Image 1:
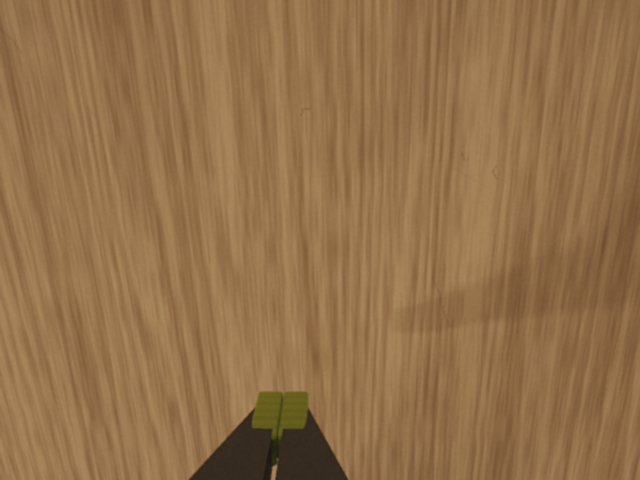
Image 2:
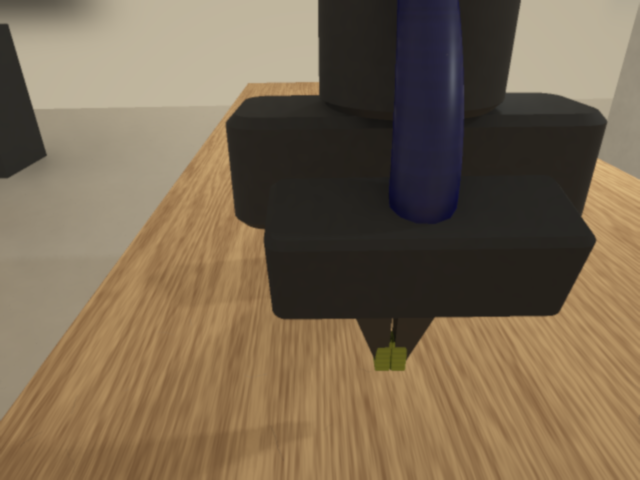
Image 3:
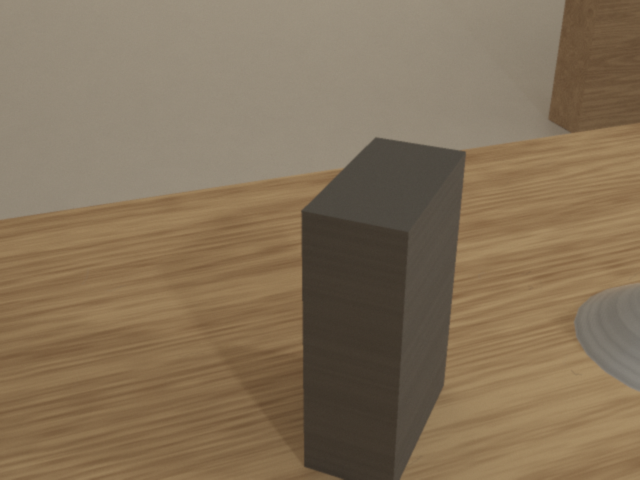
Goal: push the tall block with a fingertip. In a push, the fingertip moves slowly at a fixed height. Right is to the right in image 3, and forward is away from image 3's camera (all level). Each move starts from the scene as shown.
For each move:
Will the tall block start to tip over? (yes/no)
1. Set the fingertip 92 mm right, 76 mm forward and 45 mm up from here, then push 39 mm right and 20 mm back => yes
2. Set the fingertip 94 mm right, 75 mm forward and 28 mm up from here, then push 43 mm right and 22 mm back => yes
